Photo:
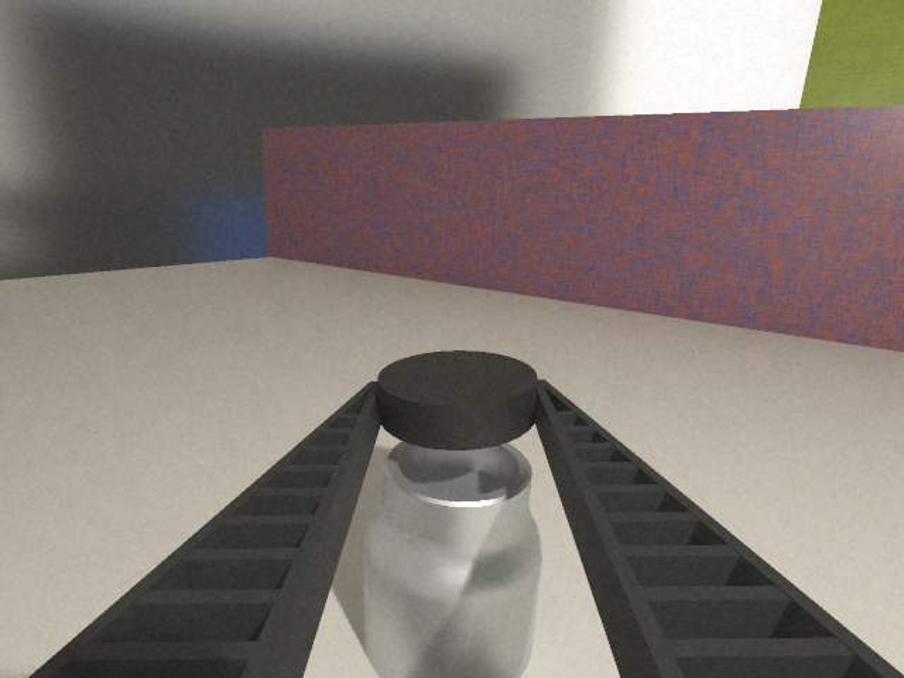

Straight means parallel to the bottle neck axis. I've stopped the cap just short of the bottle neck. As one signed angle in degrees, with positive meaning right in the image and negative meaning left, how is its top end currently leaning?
-4°
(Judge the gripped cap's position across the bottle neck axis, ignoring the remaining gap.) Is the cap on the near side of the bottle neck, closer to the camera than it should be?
No
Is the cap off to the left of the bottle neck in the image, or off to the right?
It's off to the left.
